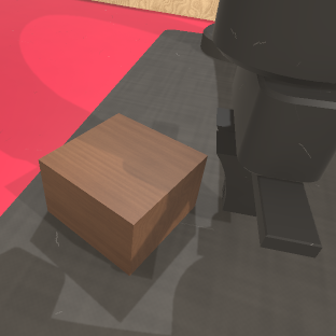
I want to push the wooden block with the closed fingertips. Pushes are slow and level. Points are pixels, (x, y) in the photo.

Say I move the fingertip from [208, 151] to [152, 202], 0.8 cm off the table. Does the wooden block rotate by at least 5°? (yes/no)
yes
